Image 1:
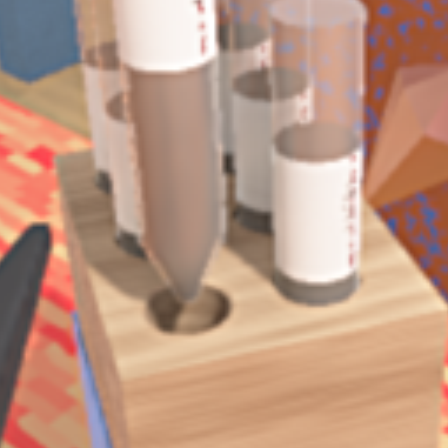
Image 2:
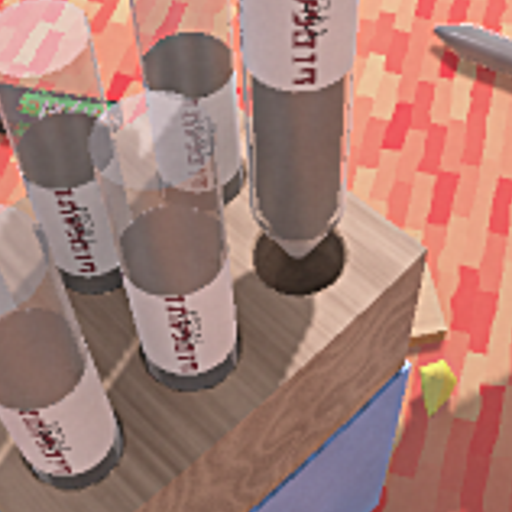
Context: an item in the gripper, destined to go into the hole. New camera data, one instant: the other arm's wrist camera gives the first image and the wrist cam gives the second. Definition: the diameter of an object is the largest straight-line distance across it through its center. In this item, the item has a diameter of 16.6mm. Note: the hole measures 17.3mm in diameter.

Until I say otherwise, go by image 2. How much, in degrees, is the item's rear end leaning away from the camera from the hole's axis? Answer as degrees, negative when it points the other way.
0
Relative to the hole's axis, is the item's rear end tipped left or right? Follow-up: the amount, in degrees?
0°
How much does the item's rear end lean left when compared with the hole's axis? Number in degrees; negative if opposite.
0
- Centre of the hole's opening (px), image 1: x=187, y=306
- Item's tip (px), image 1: x=187, y=297
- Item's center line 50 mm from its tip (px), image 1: x=168, y=64
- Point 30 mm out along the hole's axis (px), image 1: x=176, y=175
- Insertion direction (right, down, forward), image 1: [0.06, 0.85, 0.52]
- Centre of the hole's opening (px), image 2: x=298, y=254
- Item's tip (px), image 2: x=297, y=248
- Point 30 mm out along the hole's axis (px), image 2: x=298, y=155
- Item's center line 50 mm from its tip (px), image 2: x=298, y=61
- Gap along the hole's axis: 2.0 mm
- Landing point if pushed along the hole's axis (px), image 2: x=297, y=253
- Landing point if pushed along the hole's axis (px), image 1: x=188, y=305
